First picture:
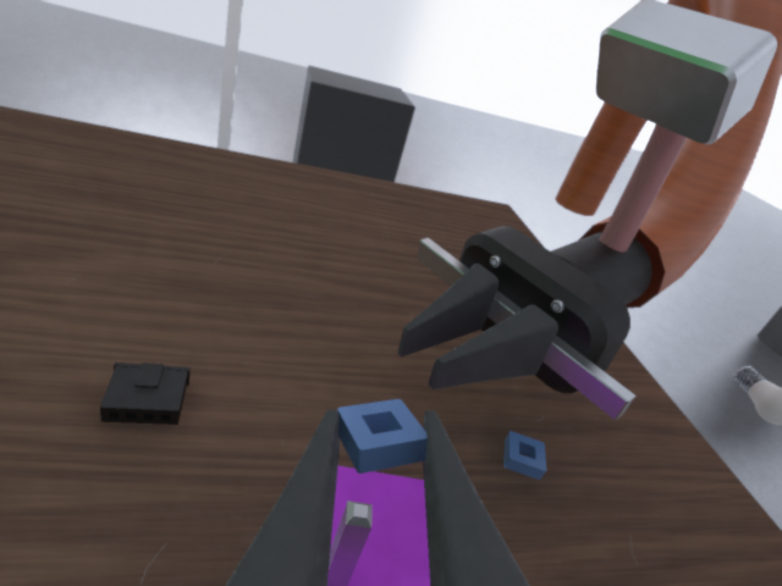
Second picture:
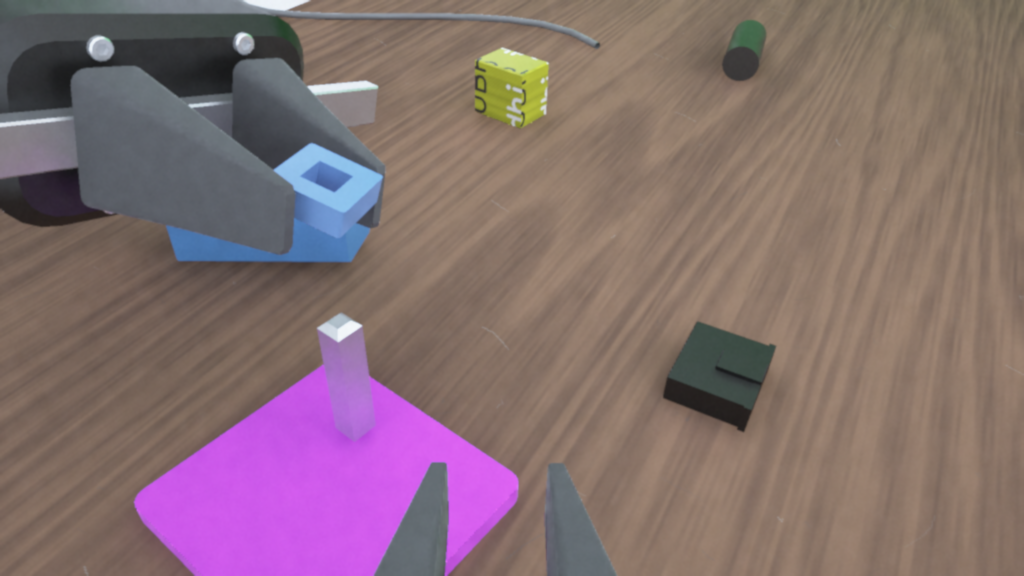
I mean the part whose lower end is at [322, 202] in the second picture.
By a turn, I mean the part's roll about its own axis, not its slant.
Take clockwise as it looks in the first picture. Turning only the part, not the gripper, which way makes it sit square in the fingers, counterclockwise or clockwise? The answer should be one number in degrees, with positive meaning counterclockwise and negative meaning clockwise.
-22

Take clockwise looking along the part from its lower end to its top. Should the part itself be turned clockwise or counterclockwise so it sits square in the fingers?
Counterclockwise
